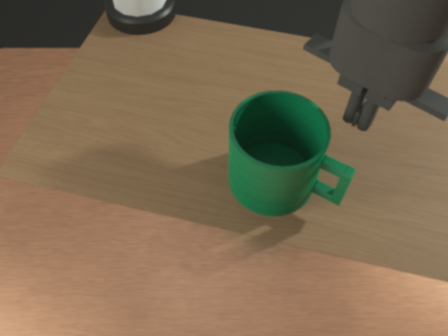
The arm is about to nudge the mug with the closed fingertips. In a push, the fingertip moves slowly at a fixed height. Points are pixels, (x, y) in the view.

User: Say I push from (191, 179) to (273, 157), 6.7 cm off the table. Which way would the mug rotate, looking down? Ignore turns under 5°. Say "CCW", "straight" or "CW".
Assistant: CCW
